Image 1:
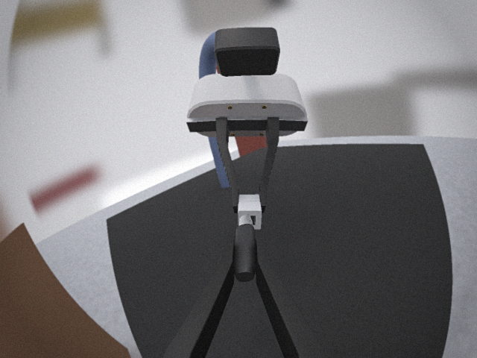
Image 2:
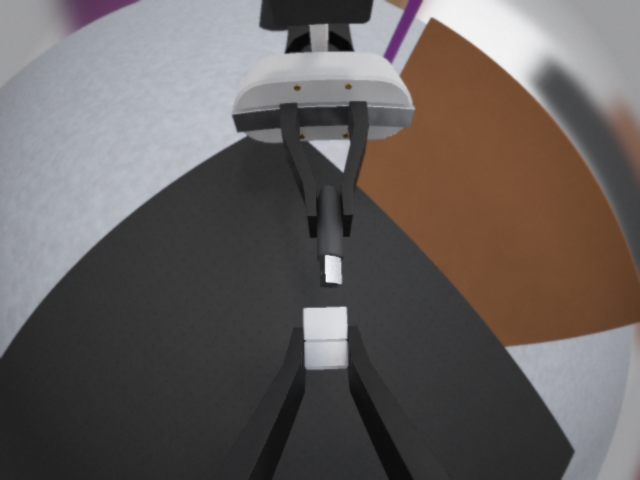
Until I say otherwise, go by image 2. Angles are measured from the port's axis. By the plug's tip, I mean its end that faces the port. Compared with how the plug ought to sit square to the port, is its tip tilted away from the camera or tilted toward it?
Away from the camera
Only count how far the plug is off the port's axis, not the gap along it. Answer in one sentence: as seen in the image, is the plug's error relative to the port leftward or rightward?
Its error is rightward.
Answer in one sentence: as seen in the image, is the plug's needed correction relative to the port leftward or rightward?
Its needed correction is leftward.
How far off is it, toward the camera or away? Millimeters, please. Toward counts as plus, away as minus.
+8.6 mm
